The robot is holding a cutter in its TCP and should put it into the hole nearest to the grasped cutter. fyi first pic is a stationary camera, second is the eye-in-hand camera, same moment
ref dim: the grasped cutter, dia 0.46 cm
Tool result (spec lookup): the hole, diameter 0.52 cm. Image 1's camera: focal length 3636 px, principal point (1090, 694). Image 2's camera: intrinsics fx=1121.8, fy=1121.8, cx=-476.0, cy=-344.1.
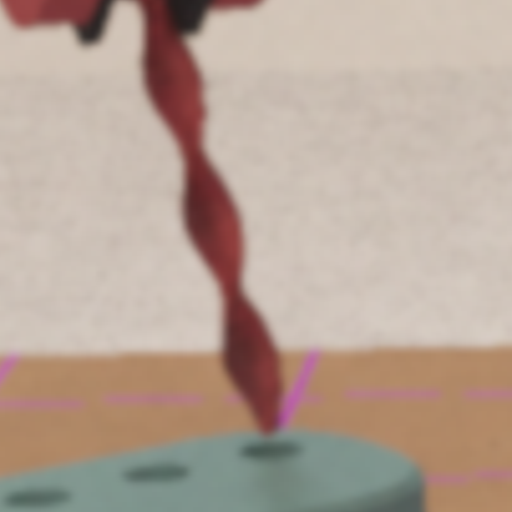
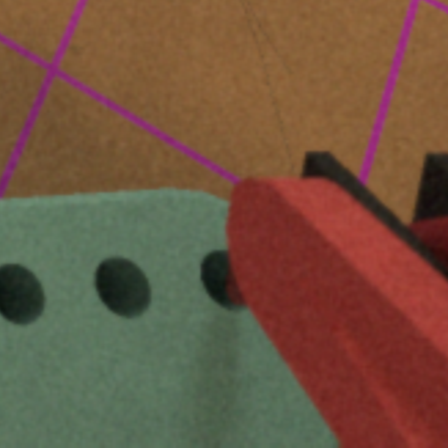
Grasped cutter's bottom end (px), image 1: (269, 425)
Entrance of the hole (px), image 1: (271, 450)
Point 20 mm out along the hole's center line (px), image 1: (253, 206)
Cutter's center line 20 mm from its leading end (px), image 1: (203, 192)
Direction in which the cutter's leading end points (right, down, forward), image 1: [0.16, 0.88, 0.44]
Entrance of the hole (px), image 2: (228, 280)
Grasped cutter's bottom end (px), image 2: (239, 279)
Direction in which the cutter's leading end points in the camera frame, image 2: [0.23, 0.49, 0.84]
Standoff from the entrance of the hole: 2.1 mm
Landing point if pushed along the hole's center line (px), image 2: (228, 279)
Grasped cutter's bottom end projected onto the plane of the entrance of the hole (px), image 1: (271, 450)
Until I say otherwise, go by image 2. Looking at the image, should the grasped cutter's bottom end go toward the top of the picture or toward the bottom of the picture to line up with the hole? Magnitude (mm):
0.0 mm
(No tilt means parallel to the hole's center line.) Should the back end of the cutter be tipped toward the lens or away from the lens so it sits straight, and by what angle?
Away from the lens, 11.6°
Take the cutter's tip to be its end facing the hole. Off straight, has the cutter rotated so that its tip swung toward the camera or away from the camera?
Away from the camera
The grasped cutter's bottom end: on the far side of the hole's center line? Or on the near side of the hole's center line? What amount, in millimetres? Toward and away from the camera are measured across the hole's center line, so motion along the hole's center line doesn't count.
0.0 mm
